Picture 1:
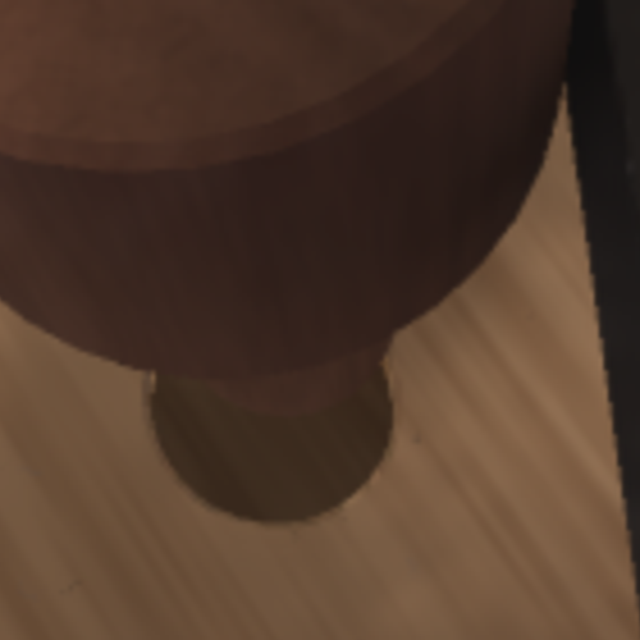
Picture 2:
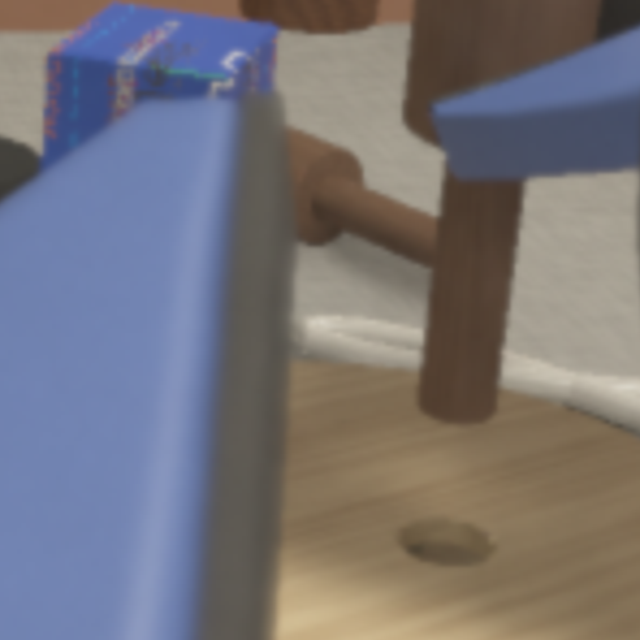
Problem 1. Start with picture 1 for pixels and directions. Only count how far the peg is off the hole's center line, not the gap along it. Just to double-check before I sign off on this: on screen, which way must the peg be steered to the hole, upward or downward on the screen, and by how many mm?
Downward, 0.6 mm

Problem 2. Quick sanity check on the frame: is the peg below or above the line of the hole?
Above

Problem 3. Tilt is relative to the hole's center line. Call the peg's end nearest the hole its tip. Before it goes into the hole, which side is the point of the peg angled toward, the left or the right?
It's angled toward the right.

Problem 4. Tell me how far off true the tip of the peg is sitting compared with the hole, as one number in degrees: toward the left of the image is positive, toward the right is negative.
-4°

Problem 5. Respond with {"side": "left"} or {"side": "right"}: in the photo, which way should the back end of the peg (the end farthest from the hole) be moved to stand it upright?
{"side": "right"}
